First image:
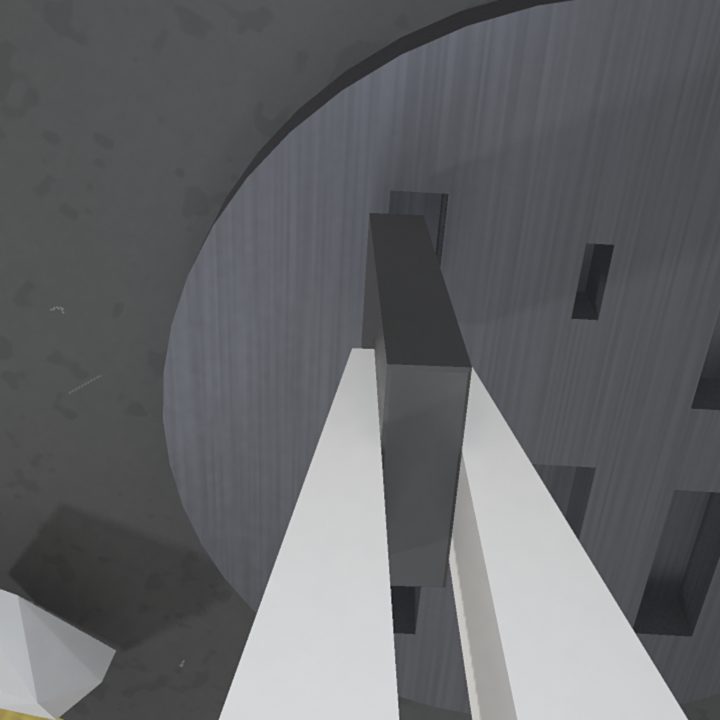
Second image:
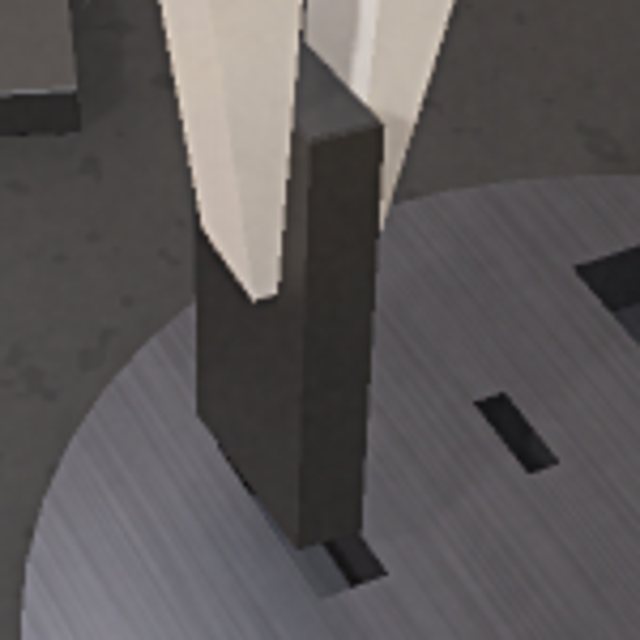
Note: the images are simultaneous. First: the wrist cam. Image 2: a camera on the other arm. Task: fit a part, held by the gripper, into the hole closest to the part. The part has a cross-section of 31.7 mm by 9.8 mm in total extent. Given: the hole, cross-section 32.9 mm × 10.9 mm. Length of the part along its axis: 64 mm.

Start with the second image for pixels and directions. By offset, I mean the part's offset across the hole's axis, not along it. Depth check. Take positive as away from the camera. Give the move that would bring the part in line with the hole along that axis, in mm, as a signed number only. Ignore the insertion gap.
+2.6

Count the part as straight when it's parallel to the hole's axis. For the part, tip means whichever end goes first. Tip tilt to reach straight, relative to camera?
5.6° away from the camera.

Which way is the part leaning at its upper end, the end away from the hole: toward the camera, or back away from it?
Back away from it

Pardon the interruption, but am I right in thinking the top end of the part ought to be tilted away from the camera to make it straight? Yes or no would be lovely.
No

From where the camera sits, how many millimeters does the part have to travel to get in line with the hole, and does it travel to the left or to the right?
3.5 mm, to the right
